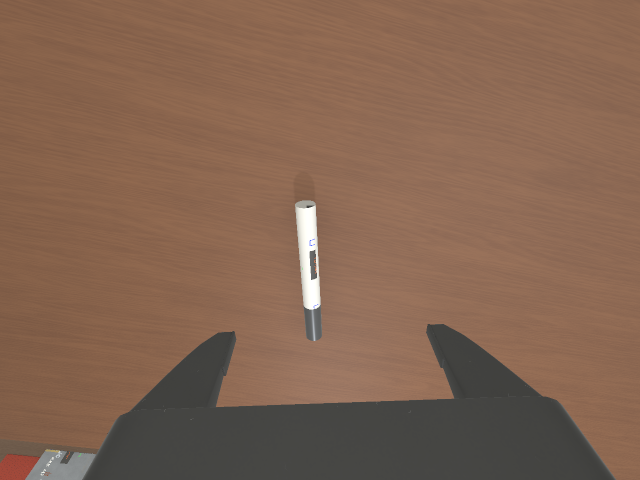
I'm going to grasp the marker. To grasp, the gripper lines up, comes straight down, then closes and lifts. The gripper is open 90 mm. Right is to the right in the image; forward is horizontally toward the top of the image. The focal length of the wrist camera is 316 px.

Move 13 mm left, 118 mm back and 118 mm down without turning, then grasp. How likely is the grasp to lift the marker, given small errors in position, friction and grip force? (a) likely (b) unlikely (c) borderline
c

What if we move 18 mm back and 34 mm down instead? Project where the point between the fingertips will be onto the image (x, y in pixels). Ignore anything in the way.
[327, 310]

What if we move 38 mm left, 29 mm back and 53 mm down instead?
[269, 304]

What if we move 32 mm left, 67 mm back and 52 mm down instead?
[281, 347]

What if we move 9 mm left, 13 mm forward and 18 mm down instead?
[312, 286]

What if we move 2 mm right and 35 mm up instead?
[340, 399]

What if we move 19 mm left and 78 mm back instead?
[297, 428]

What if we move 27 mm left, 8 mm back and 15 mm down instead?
[278, 322]

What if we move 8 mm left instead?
[314, 331]
